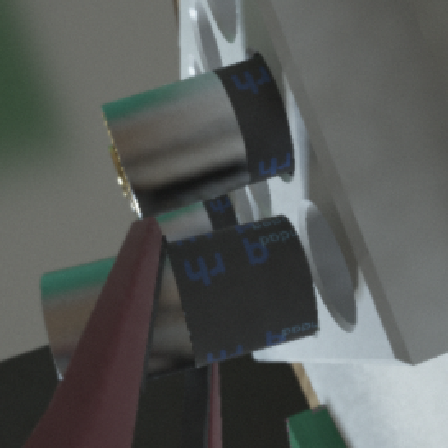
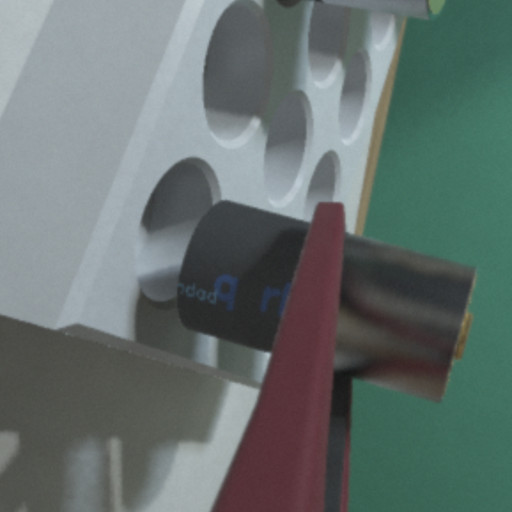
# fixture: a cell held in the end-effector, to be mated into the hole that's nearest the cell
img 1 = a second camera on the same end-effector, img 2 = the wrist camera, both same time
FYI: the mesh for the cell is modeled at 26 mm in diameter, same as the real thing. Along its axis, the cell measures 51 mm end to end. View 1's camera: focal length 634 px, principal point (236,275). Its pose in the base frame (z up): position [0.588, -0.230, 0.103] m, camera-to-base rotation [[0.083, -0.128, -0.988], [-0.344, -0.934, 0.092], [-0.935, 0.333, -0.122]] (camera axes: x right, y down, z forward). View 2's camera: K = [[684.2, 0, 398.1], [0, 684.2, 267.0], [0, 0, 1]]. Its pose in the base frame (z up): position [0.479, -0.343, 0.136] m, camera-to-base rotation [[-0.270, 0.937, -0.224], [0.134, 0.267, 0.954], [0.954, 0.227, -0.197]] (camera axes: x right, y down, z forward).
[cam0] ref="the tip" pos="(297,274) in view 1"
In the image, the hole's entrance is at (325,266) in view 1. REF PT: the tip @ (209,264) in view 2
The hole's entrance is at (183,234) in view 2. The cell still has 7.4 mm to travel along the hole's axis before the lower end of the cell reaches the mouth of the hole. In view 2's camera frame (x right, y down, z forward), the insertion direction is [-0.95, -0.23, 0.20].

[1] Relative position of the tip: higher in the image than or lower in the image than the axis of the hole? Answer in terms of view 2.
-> Lower
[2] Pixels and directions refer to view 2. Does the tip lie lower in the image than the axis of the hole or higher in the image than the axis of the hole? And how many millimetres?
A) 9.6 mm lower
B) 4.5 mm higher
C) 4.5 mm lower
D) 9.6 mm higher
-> C
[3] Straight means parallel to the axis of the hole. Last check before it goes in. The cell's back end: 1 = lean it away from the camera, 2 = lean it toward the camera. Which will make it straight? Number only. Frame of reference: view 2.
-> 2
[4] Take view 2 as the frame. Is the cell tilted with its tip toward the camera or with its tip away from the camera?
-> It's tilted 5° with its tip toward the camera.
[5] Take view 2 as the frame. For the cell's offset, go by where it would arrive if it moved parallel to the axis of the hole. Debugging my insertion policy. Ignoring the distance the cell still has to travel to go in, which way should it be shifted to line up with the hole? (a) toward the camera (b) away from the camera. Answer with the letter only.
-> b
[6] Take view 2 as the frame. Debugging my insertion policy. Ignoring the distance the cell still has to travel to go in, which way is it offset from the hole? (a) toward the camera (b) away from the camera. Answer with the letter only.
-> a
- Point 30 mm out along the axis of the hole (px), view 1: (194,313)
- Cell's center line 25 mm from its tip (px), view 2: (332,299)
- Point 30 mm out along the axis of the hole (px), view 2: (325,269)
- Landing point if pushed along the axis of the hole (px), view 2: (175,256)
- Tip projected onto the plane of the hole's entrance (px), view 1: (329,263)
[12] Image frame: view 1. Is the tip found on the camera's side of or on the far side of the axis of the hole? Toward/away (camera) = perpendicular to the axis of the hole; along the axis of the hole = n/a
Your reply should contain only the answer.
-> Camera's side
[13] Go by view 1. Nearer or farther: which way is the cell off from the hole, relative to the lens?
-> Nearer
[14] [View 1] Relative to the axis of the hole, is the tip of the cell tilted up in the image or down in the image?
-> Down
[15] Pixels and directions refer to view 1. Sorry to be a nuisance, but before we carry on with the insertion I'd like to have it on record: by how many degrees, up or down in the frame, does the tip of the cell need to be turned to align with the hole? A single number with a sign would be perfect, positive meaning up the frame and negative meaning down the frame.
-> +5°
